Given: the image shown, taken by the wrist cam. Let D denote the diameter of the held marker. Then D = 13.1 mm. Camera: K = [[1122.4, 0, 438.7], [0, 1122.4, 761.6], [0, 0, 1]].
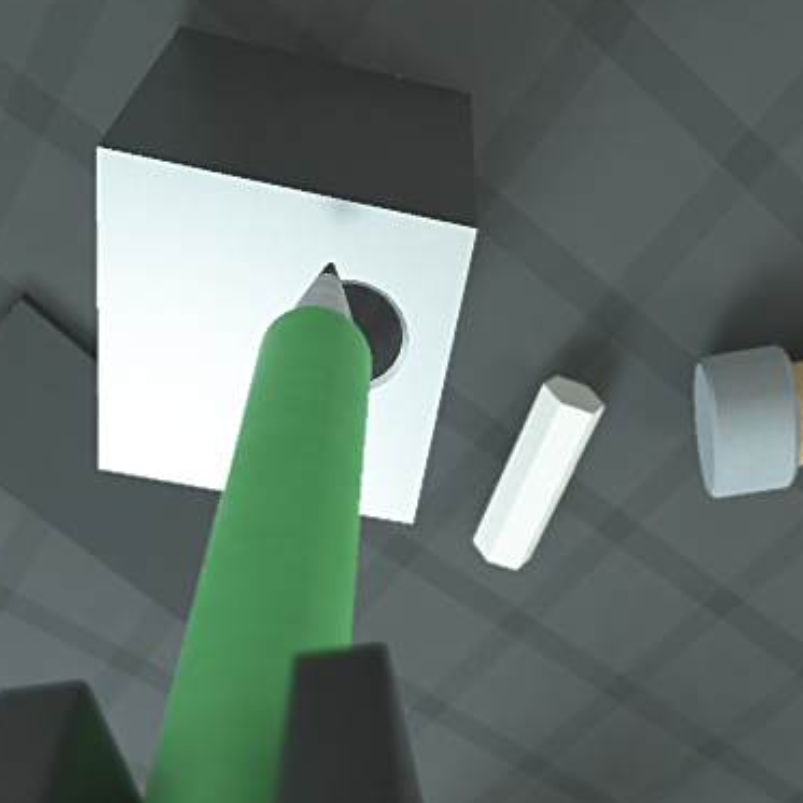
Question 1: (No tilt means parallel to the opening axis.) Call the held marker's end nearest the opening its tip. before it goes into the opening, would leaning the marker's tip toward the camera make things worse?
no
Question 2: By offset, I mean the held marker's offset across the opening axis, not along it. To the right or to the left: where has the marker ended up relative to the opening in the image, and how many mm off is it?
To the left, 4.4 mm
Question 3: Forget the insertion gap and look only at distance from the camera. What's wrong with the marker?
Too close to the camera.
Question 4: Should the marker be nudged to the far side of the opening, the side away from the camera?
Yes
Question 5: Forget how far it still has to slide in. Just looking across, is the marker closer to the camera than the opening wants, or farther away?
closer
